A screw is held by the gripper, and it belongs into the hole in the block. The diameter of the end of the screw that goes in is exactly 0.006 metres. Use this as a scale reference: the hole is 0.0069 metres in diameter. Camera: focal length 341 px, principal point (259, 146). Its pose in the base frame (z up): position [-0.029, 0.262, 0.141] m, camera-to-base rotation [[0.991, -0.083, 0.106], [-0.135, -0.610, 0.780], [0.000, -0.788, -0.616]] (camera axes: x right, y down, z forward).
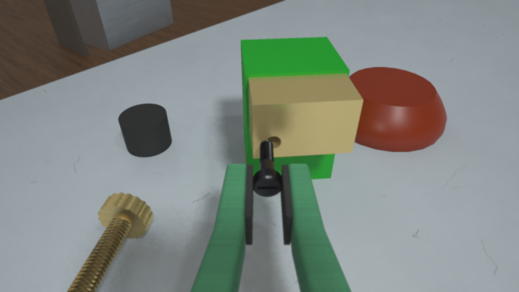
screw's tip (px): (266, 145)
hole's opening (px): (273, 142)
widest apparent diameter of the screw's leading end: 13 px
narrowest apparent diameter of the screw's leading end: 10 px
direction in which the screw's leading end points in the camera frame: [0.00, -0.62, 0.78]
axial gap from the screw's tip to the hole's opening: 2 mm
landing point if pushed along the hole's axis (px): (266, 142)
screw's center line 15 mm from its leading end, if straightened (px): (270, 167)
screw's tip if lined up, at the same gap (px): (274, 144)
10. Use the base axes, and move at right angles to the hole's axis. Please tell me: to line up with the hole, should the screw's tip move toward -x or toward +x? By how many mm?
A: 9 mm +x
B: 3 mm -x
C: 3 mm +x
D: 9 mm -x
C
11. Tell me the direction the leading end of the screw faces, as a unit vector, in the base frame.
[0.14, 0.99, 0.01]
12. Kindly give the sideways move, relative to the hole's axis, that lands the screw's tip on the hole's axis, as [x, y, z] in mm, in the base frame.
[3.3, -0.1, 0.0]
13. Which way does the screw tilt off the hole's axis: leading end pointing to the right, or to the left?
right
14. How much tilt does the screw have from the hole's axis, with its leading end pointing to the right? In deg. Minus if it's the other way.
5.3
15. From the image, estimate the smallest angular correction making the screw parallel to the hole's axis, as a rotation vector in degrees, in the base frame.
[0, 0, 5]
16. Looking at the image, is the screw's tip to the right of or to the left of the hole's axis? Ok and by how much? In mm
3 mm left
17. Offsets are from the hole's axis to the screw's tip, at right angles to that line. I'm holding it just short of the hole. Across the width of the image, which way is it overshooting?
To the left.
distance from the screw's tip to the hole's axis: 3 mm
